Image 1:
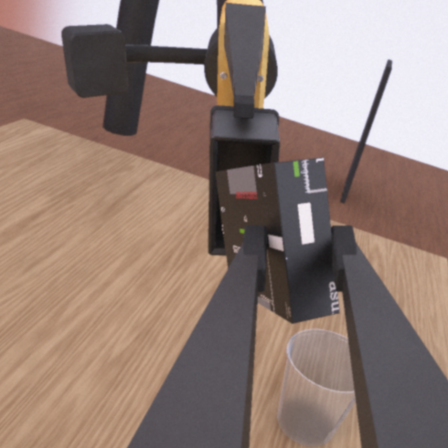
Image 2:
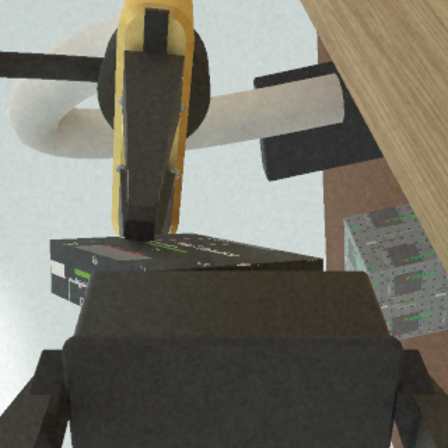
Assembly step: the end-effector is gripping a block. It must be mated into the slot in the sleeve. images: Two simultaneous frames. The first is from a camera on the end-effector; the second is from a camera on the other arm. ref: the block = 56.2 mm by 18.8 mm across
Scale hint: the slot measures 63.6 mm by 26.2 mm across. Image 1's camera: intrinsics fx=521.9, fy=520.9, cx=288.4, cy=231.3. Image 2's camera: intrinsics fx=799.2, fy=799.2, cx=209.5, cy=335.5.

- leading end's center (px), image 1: (241, 226)
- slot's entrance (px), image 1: (241, 201)
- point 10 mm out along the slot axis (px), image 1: (241, 212)
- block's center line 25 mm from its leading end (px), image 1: (256, 230)
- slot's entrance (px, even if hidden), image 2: (228, 327)
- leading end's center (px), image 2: (243, 297)
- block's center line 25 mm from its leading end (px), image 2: (199, 284)
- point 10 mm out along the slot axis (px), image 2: (227, 308)
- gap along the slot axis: 16.1 mm
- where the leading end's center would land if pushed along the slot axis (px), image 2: (245, 326)
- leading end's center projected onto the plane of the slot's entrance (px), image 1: (241, 209)
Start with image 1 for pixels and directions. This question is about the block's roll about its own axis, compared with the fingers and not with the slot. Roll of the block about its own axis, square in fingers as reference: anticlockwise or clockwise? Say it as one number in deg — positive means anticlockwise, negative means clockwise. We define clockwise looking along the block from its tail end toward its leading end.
+6.8
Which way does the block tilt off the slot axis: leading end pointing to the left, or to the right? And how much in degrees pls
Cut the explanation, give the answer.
left, 16.6°
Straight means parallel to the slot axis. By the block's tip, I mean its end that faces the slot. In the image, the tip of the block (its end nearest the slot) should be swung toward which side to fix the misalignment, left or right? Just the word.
right
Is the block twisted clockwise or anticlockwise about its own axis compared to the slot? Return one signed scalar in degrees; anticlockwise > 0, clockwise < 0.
+5.6
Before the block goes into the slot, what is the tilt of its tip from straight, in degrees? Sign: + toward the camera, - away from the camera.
-30.7°
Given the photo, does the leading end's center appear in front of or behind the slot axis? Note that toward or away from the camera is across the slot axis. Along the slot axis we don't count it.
behind
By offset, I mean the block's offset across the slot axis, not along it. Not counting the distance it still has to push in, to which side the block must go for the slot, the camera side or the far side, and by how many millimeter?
To the camera side, 4.5 mm.
